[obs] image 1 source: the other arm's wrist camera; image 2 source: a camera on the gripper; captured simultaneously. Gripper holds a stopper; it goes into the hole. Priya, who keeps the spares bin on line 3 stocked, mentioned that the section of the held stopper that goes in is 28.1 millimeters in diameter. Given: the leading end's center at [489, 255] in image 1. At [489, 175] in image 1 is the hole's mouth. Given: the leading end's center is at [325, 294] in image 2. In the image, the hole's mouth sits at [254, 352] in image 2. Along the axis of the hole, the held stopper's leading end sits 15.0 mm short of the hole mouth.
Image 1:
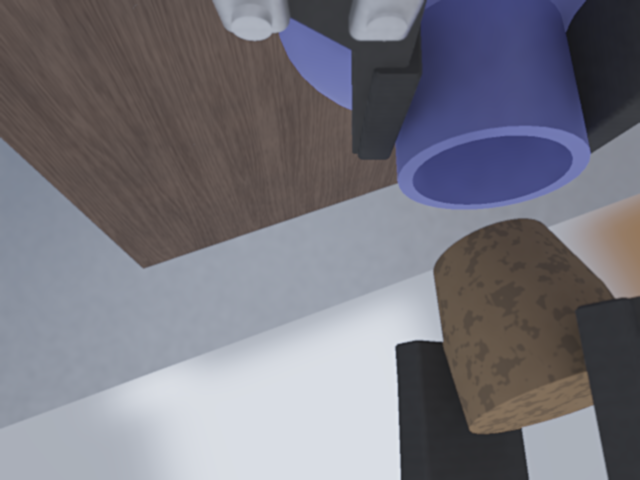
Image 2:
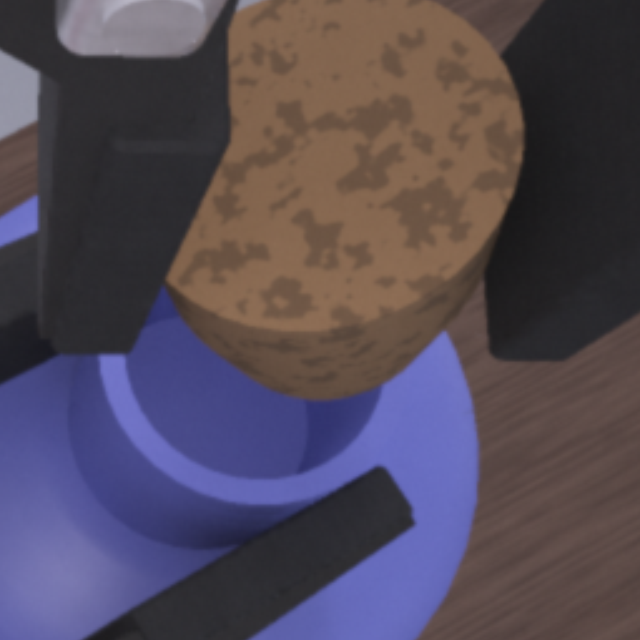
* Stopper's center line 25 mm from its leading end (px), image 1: [554, 385]
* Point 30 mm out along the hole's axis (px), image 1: [509, 334]
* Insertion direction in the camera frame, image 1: [-0.01, -0.94, 0.33]
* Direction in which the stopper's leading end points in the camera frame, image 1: [-0.22, -0.80, 0.56]
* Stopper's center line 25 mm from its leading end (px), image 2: [314, 168]
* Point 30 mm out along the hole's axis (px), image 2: [348, 239]
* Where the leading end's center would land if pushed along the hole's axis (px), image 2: [281, 344]
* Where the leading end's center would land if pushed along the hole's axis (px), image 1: [480, 181]

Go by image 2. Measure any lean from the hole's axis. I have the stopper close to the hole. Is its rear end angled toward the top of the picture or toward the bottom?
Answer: Top

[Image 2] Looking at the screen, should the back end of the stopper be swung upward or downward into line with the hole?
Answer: downward

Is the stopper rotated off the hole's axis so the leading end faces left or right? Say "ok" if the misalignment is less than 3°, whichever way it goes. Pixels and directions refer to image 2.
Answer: Right

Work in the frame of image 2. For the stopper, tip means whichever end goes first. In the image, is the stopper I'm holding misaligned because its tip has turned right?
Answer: Yes

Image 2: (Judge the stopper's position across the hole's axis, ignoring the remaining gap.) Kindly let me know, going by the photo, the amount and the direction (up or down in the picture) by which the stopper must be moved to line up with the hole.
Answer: Down, 0.8 mm

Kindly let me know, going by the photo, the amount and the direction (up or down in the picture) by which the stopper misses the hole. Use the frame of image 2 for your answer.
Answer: Up, 0.8 mm
